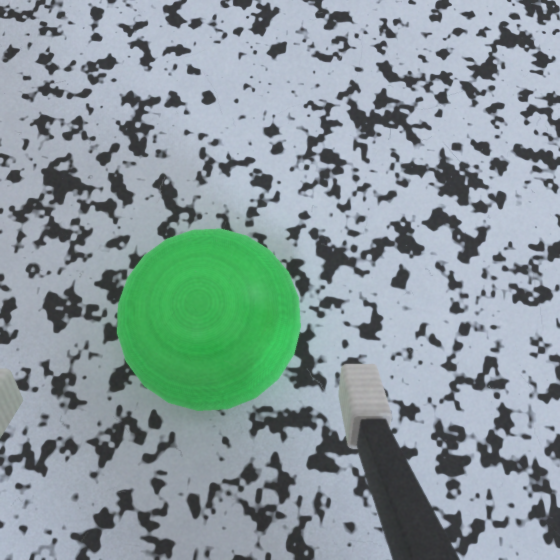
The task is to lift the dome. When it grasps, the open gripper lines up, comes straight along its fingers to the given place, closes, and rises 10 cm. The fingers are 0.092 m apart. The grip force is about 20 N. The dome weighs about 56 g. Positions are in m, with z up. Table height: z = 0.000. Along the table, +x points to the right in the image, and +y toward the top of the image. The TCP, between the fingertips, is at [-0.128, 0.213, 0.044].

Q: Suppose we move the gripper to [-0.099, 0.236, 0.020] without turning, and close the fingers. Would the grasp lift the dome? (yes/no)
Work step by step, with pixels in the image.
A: Open fingertips: [148, 316] and [408, 314]
Their height above the table: 0.020 m
Way in: a finger hits the dome at [140, 351].
Answer: no

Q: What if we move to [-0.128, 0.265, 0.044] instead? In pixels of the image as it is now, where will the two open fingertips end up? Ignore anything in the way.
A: [40, 214] and [334, 213]
